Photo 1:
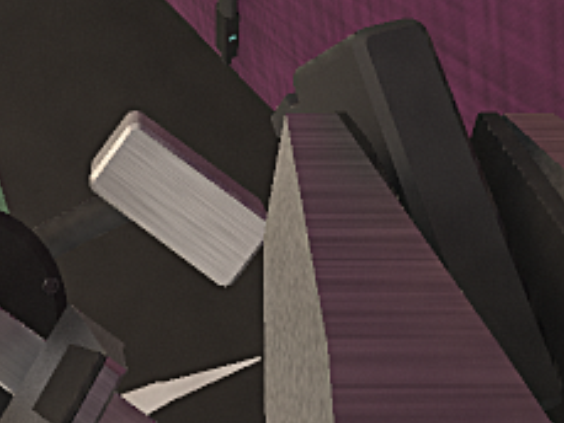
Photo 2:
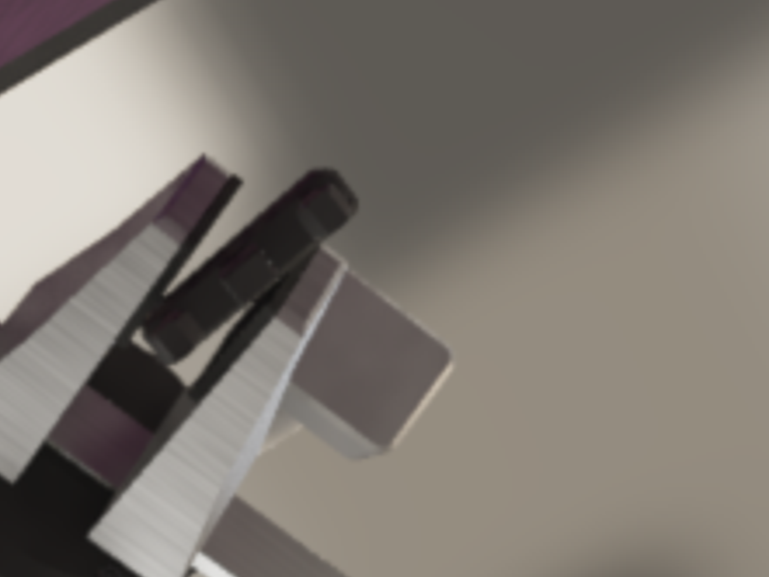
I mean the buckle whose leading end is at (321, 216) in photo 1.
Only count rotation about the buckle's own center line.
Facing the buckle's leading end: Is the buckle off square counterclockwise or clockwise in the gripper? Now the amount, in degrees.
clockwise, 13.7°
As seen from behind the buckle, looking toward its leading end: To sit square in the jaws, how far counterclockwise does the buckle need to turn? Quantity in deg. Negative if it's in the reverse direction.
-13.7
